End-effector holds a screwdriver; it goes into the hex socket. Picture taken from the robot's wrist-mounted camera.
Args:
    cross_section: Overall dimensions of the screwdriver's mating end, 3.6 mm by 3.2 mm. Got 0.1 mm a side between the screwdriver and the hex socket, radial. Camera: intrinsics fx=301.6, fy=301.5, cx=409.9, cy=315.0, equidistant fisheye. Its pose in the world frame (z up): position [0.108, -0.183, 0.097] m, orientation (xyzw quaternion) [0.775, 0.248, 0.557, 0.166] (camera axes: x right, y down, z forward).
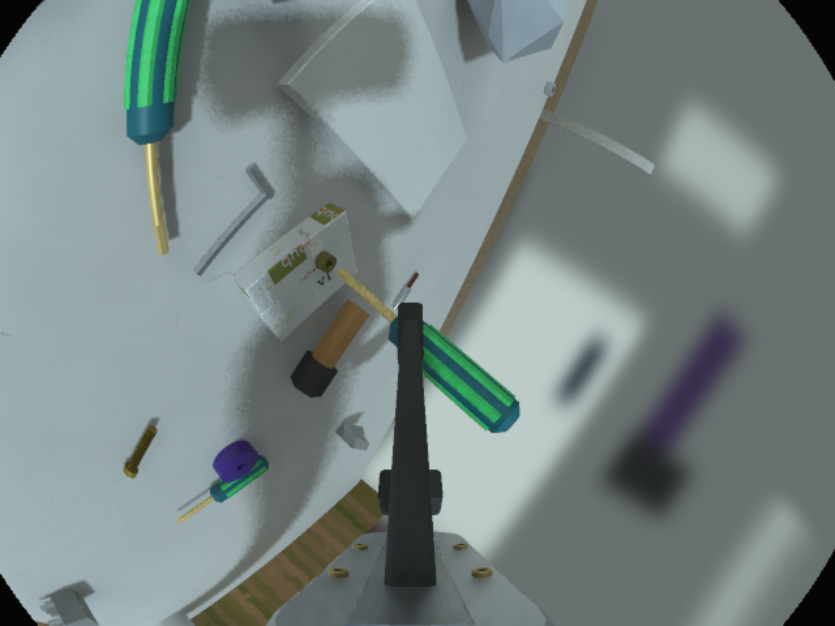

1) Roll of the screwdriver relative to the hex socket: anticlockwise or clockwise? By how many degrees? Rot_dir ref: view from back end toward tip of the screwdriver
Hard to tell from this view: probably between 33° clockwise and 28° anticlockwise. A closer look or another angle would help.

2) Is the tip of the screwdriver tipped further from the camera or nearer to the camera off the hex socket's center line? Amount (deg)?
further, 3°

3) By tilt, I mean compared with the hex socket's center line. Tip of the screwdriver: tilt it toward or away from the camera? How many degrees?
Toward, 3°

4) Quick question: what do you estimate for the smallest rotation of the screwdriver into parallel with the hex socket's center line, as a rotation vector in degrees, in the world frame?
[-6, 3, 0]

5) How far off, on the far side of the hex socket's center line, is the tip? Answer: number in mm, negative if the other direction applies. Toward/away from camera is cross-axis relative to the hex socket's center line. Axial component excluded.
-2.4

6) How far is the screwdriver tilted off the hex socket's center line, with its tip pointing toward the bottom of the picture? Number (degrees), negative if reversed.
-6

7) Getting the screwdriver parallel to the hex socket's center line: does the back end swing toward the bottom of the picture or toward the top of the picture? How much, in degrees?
up, 6°

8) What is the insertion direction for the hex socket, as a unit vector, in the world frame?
[0.00, 0.00, -1.00]

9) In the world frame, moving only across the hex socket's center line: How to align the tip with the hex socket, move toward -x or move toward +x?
+x
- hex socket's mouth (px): (329, 264)
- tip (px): (340, 271)
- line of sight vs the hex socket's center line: 53°
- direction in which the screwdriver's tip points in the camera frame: [-0.70, -0.60, 0.37]
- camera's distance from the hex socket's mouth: 13.2 cm
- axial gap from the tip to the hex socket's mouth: 8.2 mm
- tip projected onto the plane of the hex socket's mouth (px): (327, 262)
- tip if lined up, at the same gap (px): (342, 273)
